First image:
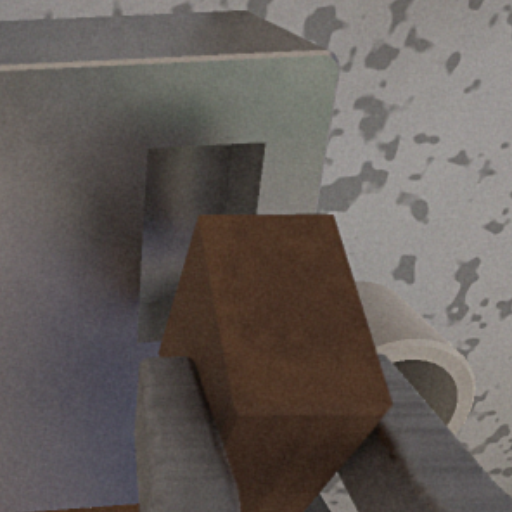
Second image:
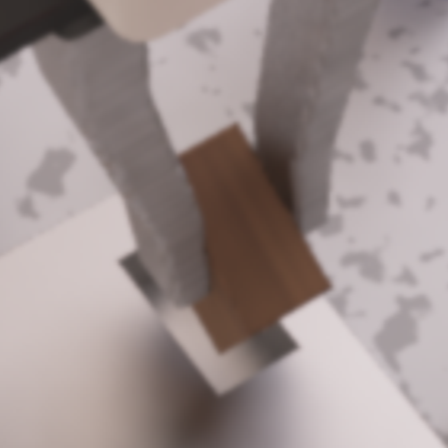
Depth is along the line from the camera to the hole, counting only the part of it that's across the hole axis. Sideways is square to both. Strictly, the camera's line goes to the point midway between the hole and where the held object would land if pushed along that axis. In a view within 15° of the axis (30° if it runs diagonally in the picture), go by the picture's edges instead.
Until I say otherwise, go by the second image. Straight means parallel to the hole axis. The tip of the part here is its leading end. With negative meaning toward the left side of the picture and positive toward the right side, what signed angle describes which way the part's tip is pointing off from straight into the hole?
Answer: -11°
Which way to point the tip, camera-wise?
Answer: Toward the camera.
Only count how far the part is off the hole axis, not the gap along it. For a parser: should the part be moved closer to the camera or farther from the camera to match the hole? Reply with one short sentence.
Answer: It should be moved closer to the camera.
